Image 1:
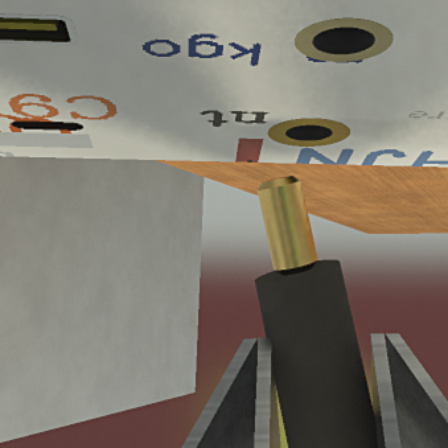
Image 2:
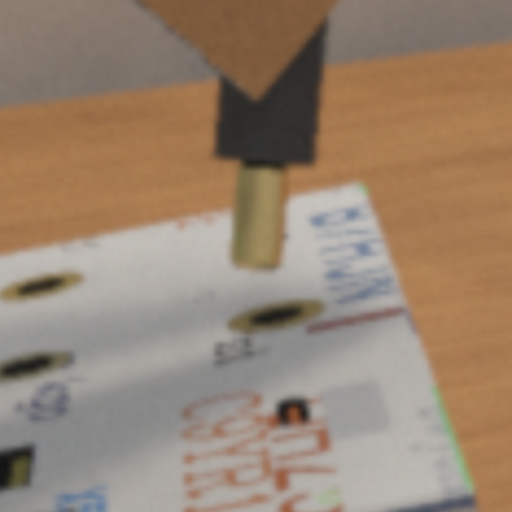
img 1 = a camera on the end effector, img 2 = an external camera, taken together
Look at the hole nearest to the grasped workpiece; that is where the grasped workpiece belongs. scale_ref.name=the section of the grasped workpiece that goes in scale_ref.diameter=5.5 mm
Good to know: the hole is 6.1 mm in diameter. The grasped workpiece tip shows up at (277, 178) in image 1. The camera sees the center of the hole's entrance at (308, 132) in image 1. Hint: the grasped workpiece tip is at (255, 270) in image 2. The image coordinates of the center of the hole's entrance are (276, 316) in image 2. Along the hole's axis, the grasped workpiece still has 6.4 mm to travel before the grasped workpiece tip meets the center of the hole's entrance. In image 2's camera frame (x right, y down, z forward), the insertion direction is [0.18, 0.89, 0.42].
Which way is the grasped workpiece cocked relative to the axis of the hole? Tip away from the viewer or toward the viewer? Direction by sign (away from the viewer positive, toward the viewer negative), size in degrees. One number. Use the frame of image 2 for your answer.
-14
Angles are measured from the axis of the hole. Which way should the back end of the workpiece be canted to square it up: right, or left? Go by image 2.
It should be canted left.
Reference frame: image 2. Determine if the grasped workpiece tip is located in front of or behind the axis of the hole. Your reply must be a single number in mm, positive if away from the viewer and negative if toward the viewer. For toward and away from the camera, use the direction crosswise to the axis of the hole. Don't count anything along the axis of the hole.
-4
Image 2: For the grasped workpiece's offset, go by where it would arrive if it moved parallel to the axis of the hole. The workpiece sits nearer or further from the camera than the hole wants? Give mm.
Nearer, 4 mm.
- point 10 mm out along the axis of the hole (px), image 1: (311, 211)
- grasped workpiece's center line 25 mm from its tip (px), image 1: (323, 395)
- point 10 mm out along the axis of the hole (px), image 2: (257, 224)
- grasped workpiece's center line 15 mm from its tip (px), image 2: (267, 122)
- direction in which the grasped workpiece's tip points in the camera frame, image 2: [-0.09, 0.98, 0.18]
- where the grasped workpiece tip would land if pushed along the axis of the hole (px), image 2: (267, 329)
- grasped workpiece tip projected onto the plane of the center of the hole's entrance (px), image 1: (277, 128)
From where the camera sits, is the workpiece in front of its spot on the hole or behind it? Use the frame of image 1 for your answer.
in front
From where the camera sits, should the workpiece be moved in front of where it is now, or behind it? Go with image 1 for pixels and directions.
behind
